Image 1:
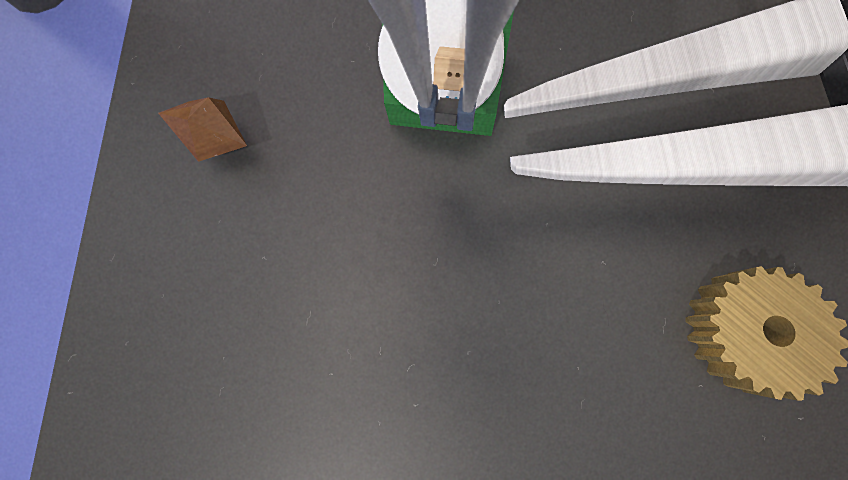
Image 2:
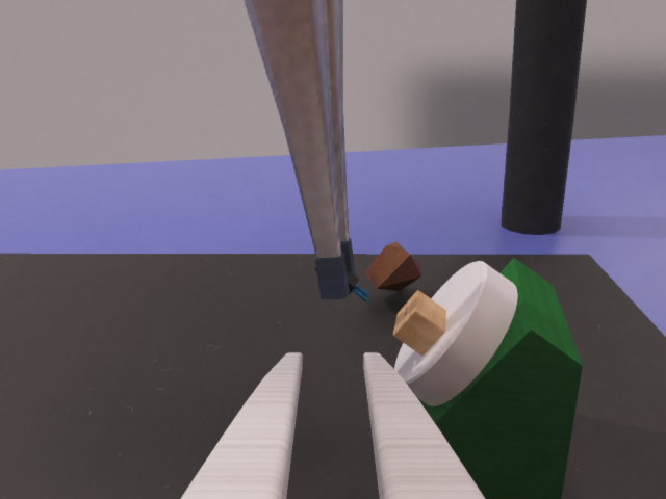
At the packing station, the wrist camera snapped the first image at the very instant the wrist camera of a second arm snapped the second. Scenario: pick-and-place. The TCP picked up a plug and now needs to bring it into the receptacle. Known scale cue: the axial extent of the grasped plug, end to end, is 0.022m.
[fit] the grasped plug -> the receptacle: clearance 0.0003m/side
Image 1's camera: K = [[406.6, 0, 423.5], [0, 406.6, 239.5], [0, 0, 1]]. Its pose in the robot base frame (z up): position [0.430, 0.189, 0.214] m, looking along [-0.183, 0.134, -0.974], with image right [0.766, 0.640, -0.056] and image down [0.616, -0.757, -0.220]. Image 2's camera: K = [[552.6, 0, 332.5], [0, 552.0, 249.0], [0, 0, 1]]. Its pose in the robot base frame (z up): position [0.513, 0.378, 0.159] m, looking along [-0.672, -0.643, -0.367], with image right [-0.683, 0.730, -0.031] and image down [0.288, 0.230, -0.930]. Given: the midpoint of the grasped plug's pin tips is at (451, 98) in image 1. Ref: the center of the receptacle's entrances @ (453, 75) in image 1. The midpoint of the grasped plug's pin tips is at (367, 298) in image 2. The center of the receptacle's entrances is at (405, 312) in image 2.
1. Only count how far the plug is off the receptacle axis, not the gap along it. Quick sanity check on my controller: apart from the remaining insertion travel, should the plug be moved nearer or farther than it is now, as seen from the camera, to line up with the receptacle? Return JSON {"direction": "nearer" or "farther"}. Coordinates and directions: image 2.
{"direction": "nearer"}
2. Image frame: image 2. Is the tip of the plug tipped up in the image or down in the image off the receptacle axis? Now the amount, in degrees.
down, 3.3°
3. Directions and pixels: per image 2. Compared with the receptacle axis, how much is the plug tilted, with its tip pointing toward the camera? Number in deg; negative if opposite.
-1.7
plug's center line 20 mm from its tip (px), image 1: (446, 116)
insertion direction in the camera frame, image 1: [0.16, -0.66, 0.73]
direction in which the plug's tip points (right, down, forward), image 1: [0.15, -0.61, 0.77]
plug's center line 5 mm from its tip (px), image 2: (356, 289)
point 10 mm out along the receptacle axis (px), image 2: (383, 296)
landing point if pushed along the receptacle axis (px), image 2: (399, 320)
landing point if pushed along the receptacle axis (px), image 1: (455, 84)
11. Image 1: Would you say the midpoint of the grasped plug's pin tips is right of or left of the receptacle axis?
right
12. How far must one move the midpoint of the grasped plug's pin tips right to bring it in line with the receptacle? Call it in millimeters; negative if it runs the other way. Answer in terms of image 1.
-1.6
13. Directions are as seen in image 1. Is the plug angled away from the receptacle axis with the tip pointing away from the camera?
yes
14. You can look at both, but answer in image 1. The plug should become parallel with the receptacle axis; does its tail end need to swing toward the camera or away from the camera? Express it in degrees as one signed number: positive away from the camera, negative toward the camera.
3.6
